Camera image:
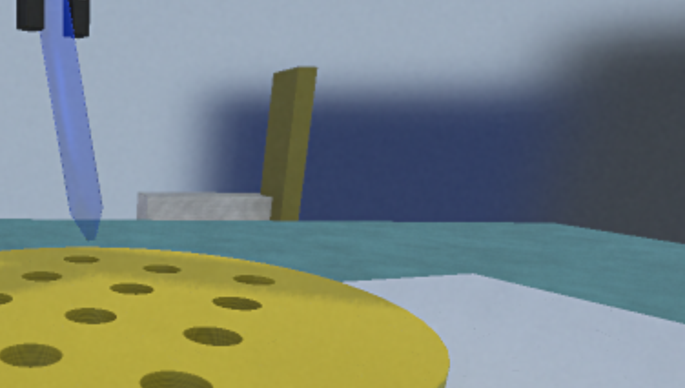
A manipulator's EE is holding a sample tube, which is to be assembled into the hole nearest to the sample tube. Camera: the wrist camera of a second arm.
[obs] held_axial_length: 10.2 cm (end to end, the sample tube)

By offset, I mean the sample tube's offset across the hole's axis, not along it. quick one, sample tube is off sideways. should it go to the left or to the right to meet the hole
to the left
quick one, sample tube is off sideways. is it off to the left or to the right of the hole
to the right
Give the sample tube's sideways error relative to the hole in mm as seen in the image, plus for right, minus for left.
+4 mm
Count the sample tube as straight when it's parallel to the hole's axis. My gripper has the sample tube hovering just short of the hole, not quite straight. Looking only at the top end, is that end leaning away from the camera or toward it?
Away from the camera.
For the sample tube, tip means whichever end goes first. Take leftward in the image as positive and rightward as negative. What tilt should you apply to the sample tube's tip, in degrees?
11°
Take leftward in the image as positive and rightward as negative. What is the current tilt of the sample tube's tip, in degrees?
-11°
